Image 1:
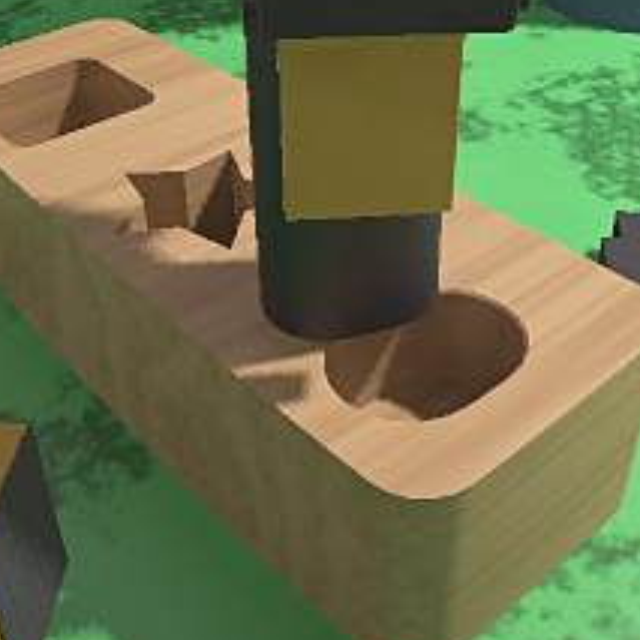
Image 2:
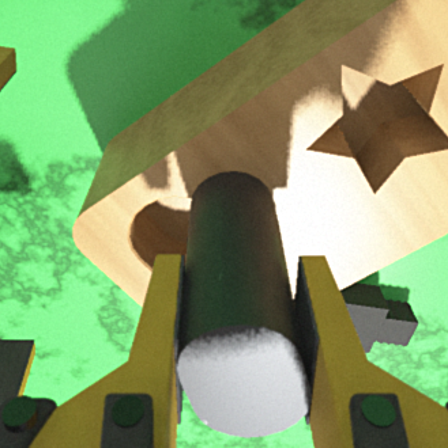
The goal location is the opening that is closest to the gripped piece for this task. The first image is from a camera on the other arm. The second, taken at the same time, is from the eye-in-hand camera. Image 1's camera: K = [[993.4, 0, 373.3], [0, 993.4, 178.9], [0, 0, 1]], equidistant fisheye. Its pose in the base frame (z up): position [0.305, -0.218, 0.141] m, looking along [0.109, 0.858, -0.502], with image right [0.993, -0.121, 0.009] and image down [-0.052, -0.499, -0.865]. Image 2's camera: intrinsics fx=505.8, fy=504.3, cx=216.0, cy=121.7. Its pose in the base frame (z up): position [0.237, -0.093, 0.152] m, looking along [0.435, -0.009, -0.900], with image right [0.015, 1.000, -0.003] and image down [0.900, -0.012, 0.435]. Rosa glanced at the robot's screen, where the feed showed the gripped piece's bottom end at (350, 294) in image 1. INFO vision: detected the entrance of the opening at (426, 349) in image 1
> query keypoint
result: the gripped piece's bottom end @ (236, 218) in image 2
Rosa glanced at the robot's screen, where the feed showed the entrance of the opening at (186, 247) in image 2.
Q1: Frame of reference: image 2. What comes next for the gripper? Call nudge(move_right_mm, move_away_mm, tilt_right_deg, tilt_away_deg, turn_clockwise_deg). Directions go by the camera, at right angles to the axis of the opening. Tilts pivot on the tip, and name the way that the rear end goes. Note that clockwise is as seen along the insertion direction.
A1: nudge(-13.1, 10.8, 0, 0, -21)
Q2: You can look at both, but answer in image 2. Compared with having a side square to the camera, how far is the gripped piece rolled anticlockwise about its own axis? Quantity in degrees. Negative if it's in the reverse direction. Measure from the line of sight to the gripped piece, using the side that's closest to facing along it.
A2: +12
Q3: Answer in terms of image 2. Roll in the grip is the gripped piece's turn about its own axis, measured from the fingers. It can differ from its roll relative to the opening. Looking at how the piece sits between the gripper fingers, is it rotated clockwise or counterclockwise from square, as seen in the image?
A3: Counterclockwise
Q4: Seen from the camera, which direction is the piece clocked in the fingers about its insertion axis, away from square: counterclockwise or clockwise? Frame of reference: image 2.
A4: counterclockwise
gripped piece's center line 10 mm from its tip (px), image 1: (349, 242)
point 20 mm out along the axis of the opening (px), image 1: (431, 240)
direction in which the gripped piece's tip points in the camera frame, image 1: [-0.01, 0.87, 0.50]
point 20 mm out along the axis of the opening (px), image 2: (181, 302)
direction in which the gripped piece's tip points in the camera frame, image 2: [0.00, -0.43, 0.90]
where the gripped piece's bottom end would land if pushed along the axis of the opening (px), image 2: (235, 215)
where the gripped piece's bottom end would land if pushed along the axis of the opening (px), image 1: (350, 301)
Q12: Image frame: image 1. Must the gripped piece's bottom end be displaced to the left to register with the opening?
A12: no
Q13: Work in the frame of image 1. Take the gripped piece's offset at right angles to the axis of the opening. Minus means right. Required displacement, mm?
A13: -12.2 mm
